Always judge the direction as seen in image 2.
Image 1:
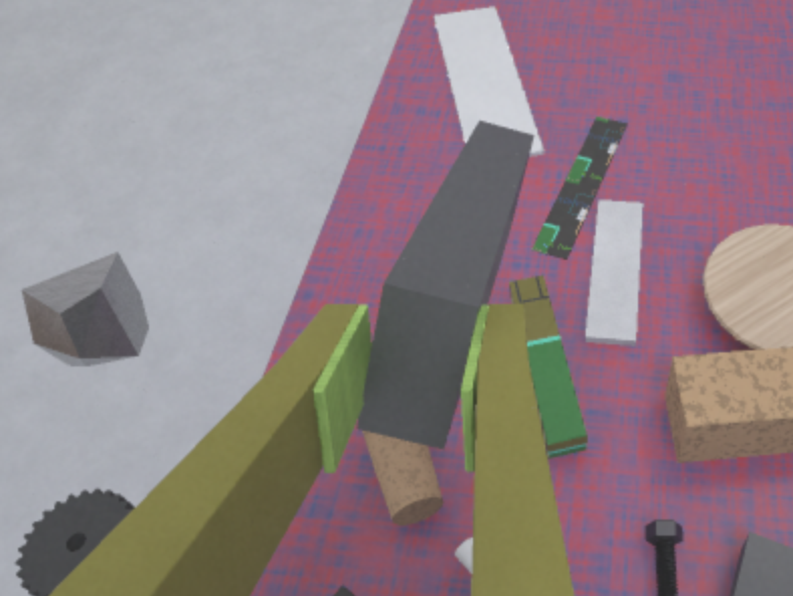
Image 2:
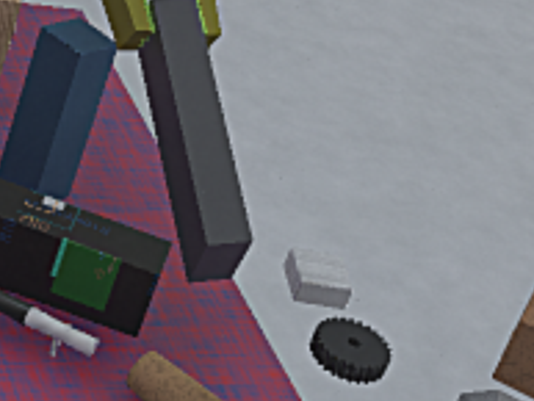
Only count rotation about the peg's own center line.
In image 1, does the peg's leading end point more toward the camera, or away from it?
Away
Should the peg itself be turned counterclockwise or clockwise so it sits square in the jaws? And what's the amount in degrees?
Clockwise, 15°
